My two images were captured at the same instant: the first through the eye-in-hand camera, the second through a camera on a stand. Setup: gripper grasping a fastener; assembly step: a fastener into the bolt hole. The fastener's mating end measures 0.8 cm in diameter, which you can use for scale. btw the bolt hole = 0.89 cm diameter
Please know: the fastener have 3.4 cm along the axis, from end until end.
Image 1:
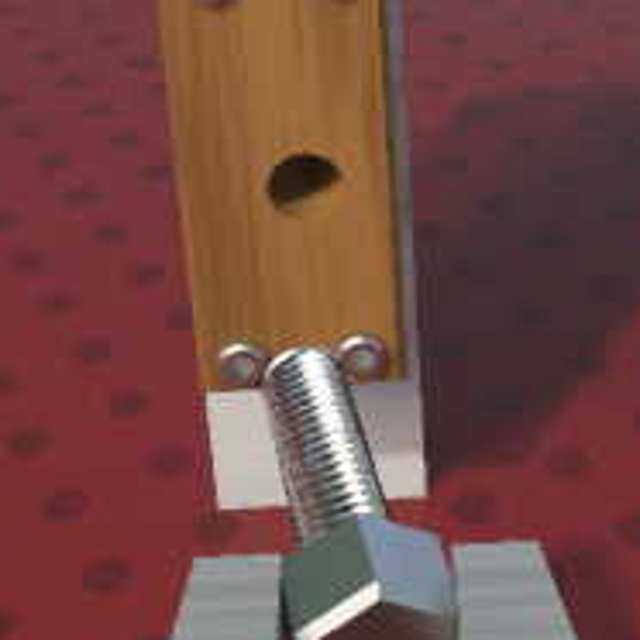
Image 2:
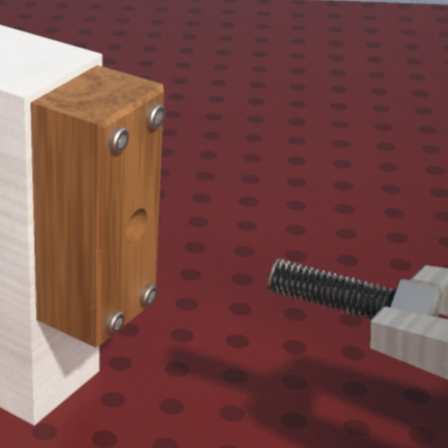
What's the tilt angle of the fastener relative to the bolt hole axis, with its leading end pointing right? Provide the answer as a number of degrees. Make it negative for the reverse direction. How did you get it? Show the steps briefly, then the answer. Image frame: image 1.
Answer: Leading end at [302, 379]
30 mm back along its center line: [369, 621]
If it were straight, that would be at [300, 628]
The difference has a component of 68.9 px right
At about 13.22 px/mm, that's 68.9 / 13.22 = 5.2 mm
Its rear end leans asin(5.2 / 30) = 10° that way, so its leading end points left
Answer: -10

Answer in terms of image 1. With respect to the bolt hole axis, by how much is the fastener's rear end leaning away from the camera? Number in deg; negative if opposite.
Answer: 0

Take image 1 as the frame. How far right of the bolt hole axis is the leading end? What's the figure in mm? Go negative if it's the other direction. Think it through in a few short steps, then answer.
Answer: Leading end at [302, 379], bolt hole at [305, 187]
Gap along the axis ≈ 36.6 mm
Pushed straight in, it lands at [304, 180]
Its miss has a component of 1.1 px left
Scale that way ≈ 8.71 px/mm
Offset = 1.1 / 8.71 = 0.1 mm
Answer: -0.1
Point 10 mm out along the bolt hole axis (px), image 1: [305, 234]
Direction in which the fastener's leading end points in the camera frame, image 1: [-0.20, -0.36, 0.91]
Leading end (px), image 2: [273, 274]
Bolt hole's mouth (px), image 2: [136, 225]
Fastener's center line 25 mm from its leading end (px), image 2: [388, 306]
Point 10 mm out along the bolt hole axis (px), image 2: [171, 239]
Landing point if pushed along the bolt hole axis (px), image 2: [136, 222]

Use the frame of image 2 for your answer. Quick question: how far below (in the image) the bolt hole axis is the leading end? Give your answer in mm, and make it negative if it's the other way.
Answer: -0.8
